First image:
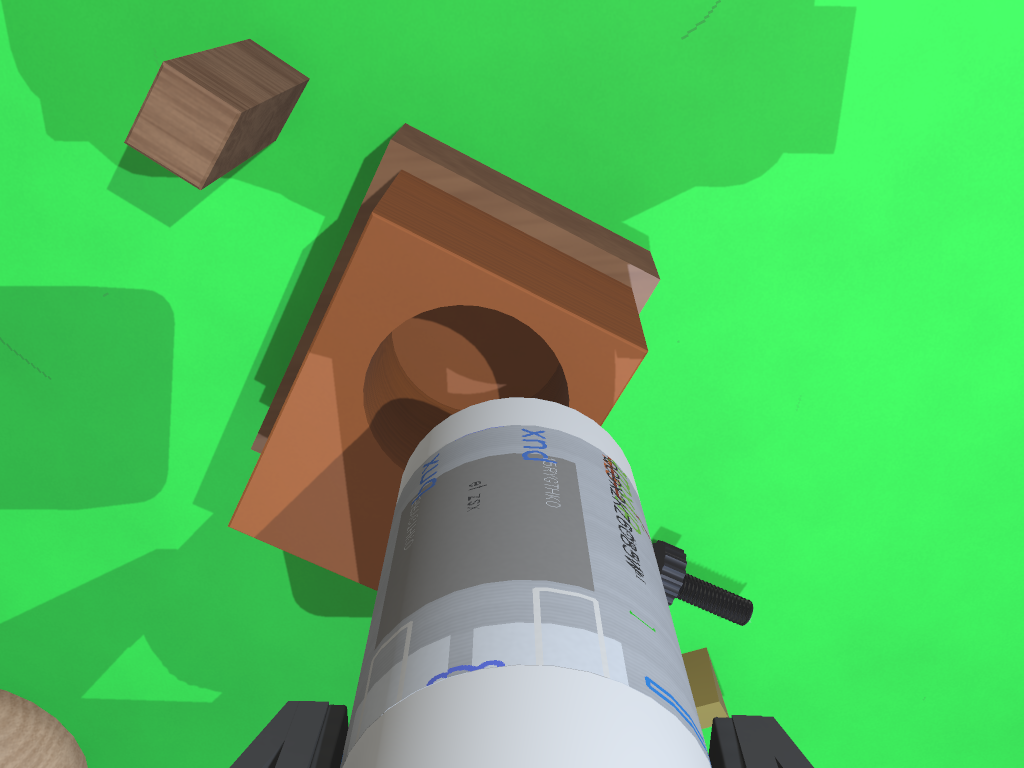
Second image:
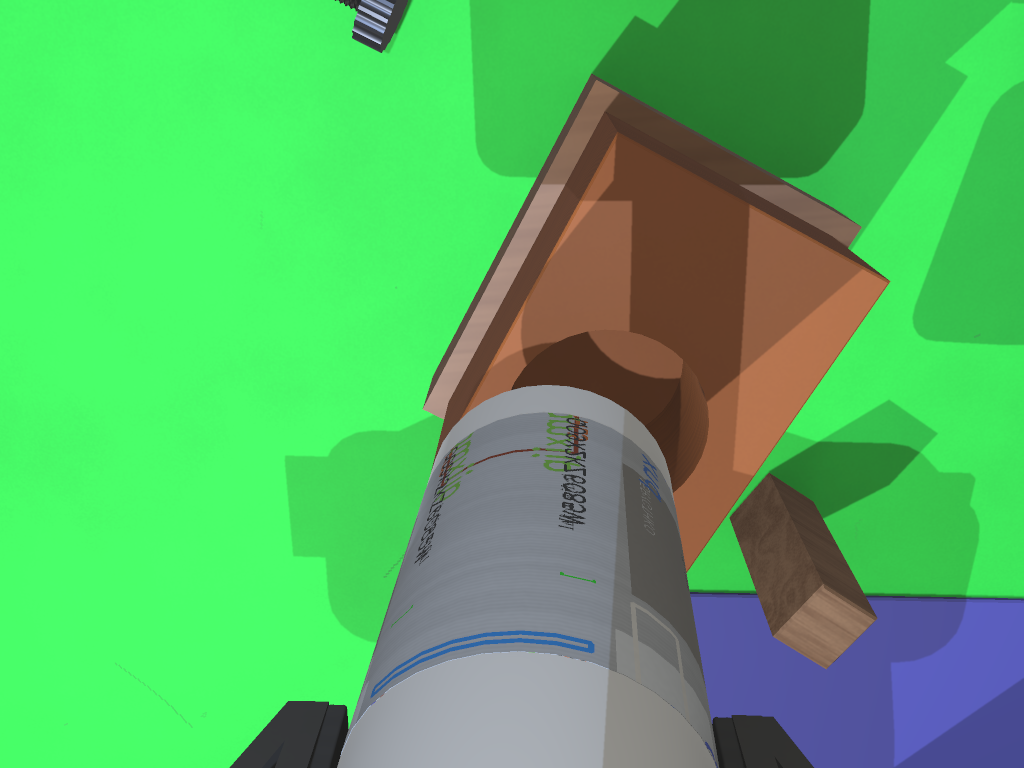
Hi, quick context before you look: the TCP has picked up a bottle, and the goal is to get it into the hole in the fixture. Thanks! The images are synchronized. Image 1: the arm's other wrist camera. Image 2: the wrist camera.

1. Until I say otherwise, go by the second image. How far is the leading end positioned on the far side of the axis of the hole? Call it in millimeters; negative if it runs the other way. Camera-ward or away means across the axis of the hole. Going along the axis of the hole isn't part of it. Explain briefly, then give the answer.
The second image: leading end at (550, 489), hole at (605, 427)
The first image: leading end at (517, 500), hole at (465, 402)
Let g be the gap along the axis, d the offset away from the second image's camera, and s the offset to the right in the second image
s ≈ -10.9 mm
In the second image it looks 9.0 mm out along the axis: 0.42 g + 0.91 d + 0.06 s = 9.0
In the first image it looks 14.8 mm out along the axis: 0.44 g - 0.86 d + 0.25 s = 14.8
Solving: g = 31.8 mm, d = -4.1 mm
Final answer: -4.1

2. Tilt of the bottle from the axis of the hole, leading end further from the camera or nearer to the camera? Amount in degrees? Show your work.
If it were straight, the bottle would be seen about 28° from end-on
It's seen about 30° from end-on
Its tail end leans 30 - 28 = 2° further from the camera, so its leading end points nearer to the camera
Final answer: 2° nearer

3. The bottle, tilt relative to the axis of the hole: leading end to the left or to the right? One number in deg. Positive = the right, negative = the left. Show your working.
Leading end at (550, 489)
50 mm back along its center line: (535, 697)
If it were straight, that would be at (552, 688)
The difference has a component of 18.3 px to the left
At about 8.38 px/mm, that's 18.3 / 8.38 = 2.2 mm
Its tail end leans asin(2.2 / 50) = 3° that way, so its leading end points to the right
Final answer: 3
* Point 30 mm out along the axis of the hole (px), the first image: (452, 478)
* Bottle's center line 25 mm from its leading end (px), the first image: (519, 587)
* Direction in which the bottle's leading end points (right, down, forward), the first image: [-0.01, -0.39, 0.92]
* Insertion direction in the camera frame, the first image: [0.03, -0.41, 0.91]
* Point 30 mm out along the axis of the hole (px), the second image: (616, 499)
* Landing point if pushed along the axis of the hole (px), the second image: (549, 413)
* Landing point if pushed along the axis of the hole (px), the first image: (522, 416)
